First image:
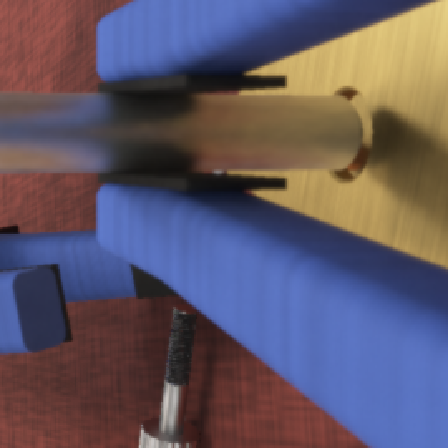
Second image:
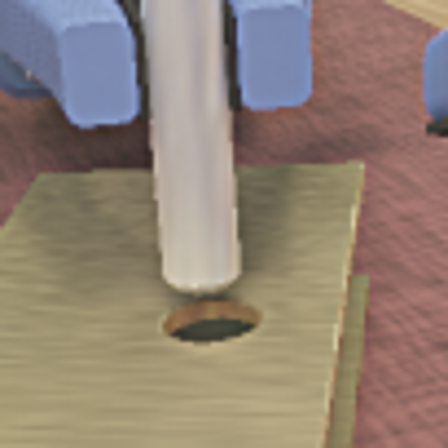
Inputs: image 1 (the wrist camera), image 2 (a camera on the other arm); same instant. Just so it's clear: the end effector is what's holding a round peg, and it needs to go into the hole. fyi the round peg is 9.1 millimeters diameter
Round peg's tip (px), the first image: (347, 132)
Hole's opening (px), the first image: (345, 135)
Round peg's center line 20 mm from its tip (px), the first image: (199, 132)
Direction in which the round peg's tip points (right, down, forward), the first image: [0.96, 0.00, 0.27]
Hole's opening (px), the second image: (211, 318)
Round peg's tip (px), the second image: (202, 284)
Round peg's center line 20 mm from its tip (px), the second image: (190, 119)
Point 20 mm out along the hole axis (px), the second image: (194, 156)
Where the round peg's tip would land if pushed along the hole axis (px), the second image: (204, 302)
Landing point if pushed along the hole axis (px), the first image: (365, 133)
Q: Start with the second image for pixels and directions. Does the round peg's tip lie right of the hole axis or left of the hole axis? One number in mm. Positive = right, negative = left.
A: -0.6
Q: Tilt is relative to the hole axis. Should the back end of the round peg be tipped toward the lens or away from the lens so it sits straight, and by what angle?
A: Toward the lens, 4°
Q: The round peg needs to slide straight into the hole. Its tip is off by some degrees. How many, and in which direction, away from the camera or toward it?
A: 4 degrees, toward the camera.
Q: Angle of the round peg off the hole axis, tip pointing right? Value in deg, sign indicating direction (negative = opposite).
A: -1
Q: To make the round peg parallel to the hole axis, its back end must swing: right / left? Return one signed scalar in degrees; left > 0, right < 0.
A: 1
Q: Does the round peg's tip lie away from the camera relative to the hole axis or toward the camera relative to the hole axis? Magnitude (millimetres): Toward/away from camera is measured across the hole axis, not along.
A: 4.6 mm away
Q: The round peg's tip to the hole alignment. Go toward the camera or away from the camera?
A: Toward
